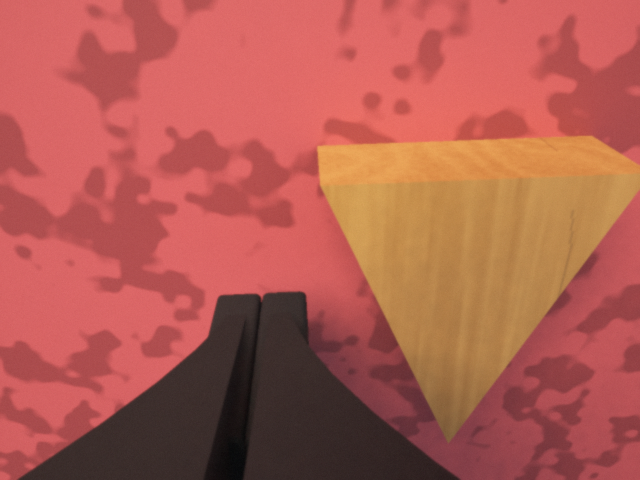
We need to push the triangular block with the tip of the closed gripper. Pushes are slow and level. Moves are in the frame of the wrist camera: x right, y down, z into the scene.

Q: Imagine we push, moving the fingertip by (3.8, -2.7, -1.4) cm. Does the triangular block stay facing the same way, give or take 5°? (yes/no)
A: no

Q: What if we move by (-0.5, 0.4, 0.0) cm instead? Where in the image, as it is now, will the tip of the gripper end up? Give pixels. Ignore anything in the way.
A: (234, 338)
